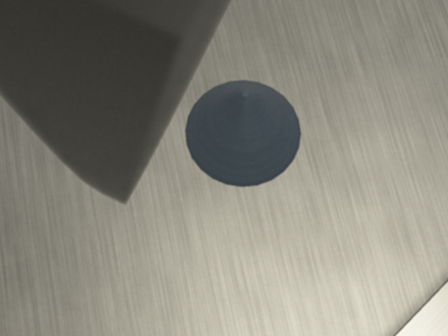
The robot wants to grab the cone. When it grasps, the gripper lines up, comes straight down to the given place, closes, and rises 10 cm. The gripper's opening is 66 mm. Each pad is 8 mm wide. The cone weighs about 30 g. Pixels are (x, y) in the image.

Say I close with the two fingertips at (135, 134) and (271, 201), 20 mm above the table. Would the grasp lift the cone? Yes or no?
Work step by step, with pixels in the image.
Way in: clear.
Between the pads: nothing. They close 12 mm to the side of it.
Answer: No
